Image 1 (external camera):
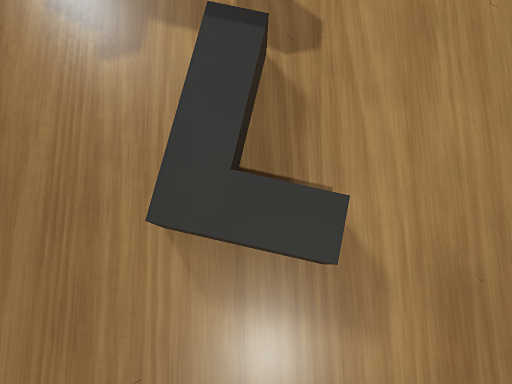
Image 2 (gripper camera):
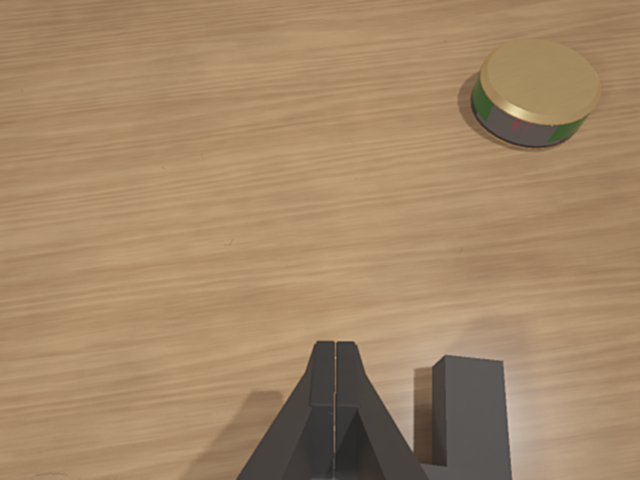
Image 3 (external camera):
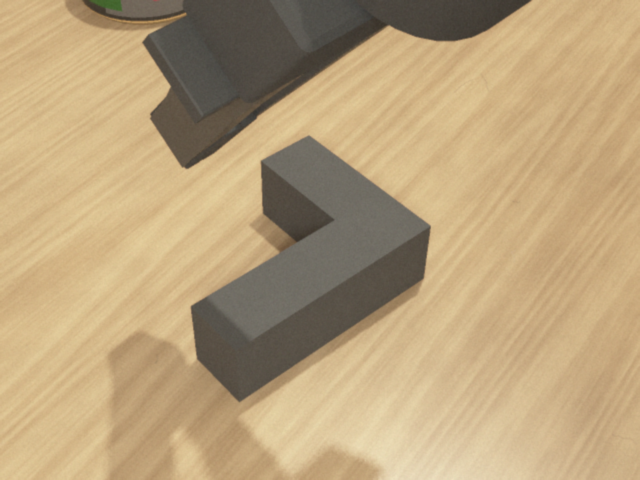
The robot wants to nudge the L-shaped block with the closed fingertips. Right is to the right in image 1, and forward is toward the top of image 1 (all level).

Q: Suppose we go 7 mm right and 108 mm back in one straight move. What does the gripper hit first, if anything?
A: Nothing
